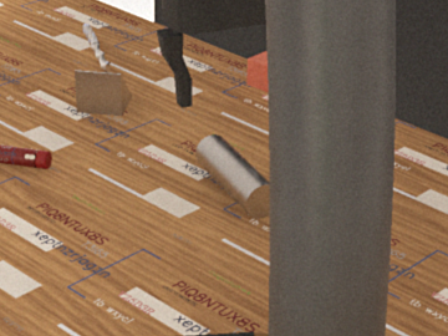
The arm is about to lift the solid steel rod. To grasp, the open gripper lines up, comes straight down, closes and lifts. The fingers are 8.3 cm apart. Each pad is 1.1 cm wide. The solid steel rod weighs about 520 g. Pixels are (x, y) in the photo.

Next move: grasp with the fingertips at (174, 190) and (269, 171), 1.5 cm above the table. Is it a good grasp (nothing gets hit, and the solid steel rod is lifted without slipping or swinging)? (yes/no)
yes
